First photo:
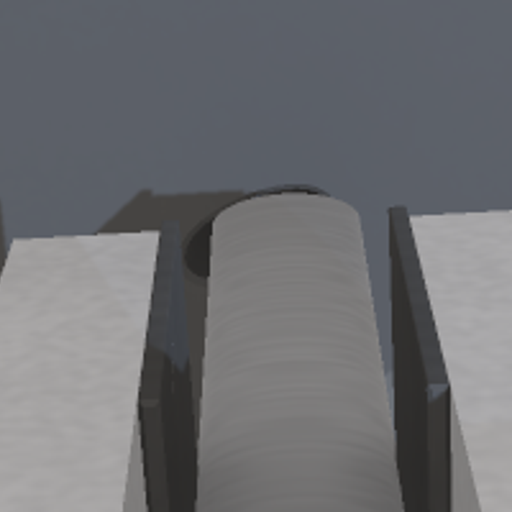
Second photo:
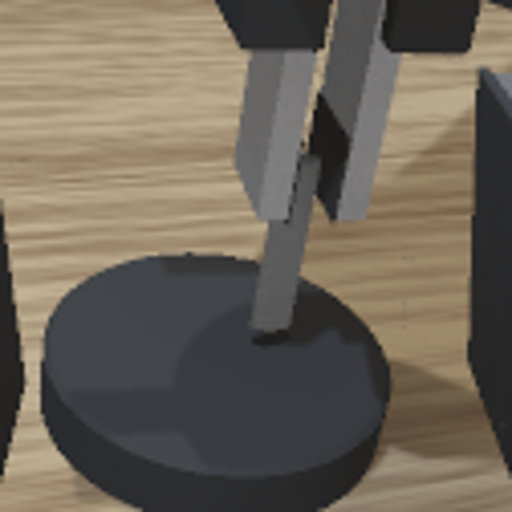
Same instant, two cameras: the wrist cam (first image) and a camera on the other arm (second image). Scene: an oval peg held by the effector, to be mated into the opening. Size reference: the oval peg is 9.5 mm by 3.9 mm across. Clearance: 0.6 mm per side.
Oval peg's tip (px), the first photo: (285, 223)
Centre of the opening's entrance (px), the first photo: (256, 236)
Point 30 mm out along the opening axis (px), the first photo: (257, 420)
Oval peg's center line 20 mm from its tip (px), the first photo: (291, 340)
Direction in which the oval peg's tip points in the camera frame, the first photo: [0.04, -0.41, 0.91]
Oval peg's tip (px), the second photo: (269, 325)
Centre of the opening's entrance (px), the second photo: (271, 337)
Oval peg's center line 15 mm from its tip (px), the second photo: (279, 272)
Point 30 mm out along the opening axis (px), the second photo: (291, 232)
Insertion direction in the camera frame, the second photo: [-0.10, 0.85, 0.52]
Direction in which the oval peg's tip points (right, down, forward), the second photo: [-0.10, 0.85, 0.52]
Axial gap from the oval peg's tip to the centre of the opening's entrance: 6 mm
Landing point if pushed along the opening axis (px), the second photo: (266, 344)
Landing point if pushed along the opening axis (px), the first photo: (284, 195)
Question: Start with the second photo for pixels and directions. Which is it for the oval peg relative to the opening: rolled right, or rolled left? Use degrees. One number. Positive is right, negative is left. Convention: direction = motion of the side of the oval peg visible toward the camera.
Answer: -22
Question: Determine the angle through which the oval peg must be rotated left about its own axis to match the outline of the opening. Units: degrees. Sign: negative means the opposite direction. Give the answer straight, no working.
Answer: -22
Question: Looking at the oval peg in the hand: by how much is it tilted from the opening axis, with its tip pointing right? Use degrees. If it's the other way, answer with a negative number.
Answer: 0
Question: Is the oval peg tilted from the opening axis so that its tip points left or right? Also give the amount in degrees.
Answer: 0°
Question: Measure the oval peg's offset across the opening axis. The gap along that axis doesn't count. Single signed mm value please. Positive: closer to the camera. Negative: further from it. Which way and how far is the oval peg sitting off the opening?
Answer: 3
